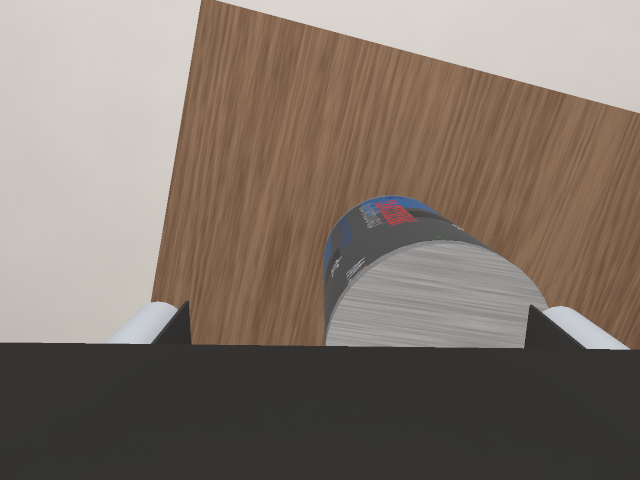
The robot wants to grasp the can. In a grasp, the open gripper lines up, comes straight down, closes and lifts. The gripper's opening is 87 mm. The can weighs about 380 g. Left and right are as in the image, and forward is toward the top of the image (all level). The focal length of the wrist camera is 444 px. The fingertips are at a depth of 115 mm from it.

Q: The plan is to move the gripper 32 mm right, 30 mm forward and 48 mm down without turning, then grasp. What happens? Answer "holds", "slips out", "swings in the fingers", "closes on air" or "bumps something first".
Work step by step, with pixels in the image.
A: Open fingertips: [317, 191] and [567, 194]
Their height above the table: 87 mm
Way in: clear.
Between the pads: nothing. They close 4 mm to the side of it.
Answer: closes on air
